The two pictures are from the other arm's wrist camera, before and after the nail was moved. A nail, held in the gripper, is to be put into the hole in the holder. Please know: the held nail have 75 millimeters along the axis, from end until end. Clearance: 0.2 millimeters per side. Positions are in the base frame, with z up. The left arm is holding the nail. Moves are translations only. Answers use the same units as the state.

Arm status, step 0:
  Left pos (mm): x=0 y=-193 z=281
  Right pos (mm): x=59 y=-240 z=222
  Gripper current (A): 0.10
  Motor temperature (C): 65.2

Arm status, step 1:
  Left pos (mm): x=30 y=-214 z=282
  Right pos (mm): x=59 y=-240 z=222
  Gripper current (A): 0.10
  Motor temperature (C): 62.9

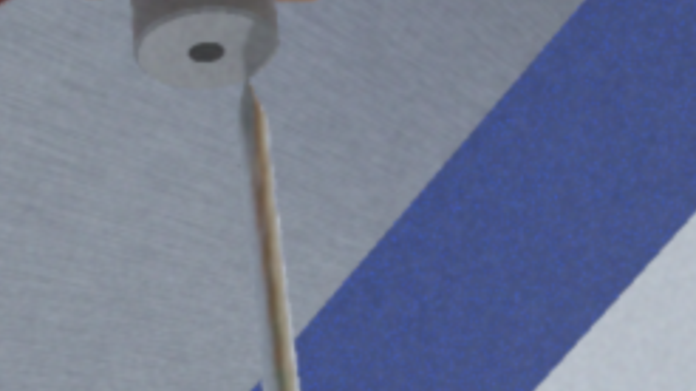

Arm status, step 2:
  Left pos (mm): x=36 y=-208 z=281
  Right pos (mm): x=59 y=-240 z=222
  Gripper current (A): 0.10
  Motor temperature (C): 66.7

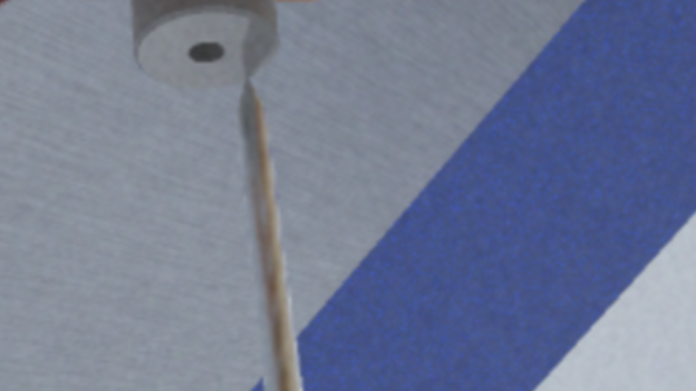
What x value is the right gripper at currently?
59

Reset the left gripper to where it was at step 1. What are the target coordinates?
x=30 y=-214 z=282
